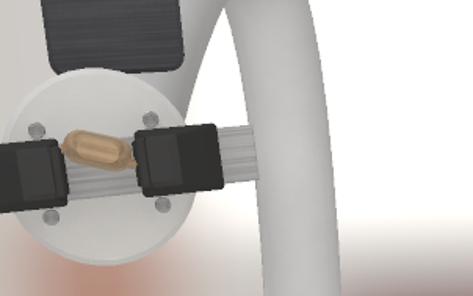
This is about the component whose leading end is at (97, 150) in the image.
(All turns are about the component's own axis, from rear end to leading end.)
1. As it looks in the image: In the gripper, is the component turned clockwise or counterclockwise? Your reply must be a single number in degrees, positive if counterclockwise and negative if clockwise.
-18.0
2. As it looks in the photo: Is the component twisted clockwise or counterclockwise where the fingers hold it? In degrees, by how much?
clockwise, 18.0°
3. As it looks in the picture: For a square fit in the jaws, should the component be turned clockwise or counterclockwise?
counterclockwise
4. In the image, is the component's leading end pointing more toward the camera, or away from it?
toward
